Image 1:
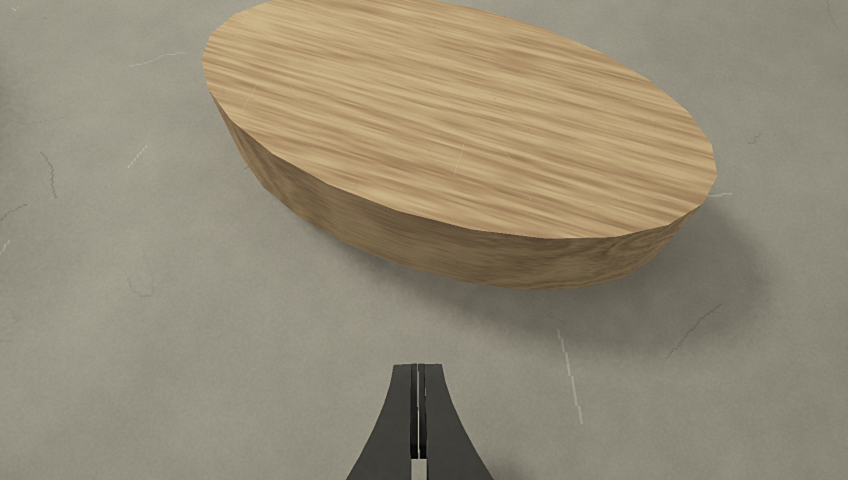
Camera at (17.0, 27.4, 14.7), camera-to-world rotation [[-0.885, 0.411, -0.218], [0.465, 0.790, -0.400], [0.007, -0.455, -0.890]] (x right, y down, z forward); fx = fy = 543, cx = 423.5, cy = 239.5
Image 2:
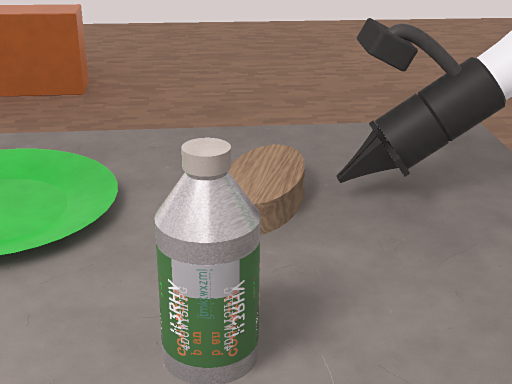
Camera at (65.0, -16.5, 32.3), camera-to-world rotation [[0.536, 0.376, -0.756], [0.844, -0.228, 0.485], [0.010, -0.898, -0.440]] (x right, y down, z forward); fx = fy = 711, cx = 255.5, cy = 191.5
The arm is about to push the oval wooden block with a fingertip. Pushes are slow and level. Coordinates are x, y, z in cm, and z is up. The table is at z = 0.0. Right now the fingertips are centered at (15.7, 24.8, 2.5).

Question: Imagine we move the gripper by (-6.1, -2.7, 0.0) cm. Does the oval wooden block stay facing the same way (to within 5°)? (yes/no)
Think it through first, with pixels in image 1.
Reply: The push goes from (417, 369) to (572, 175).
In image 1, it goes mostly up.
The center of mass is at (443, 136). Projected to the push's height, it's at (444, 117).
The push's line passes right of the center of mass.
Pushing up, right of the center of mass, turns it counterclockwise.
Answer: no

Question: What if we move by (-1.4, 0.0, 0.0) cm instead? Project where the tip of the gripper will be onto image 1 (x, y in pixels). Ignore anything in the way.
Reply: (471, 342)

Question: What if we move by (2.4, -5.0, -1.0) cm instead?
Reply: (251, 256)

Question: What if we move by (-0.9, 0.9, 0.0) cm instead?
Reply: (472, 386)

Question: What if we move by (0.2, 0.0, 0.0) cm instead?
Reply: (409, 374)

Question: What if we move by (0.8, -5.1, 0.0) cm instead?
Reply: (298, 210)
